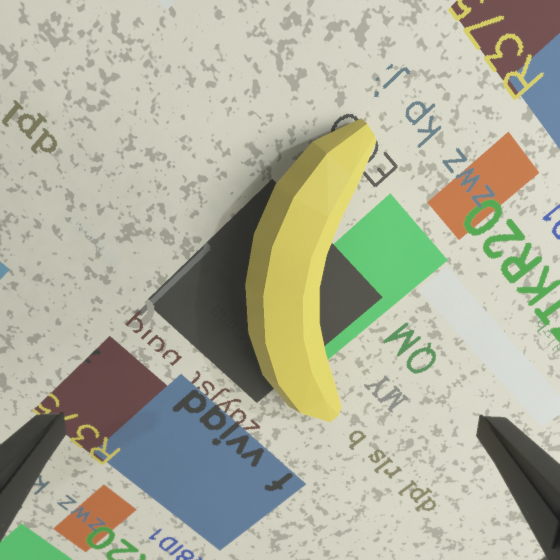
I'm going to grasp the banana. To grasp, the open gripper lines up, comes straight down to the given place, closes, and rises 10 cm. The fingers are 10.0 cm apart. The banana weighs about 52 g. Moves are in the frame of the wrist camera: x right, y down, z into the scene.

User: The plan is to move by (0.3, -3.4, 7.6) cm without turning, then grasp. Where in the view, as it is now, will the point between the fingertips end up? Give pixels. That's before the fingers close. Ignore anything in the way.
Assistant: (283, 282)

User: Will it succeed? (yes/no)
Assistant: yes

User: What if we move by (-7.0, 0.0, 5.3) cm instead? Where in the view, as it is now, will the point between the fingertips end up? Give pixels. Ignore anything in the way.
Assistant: (78, 377)

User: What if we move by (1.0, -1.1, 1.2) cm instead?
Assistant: (309, 367)
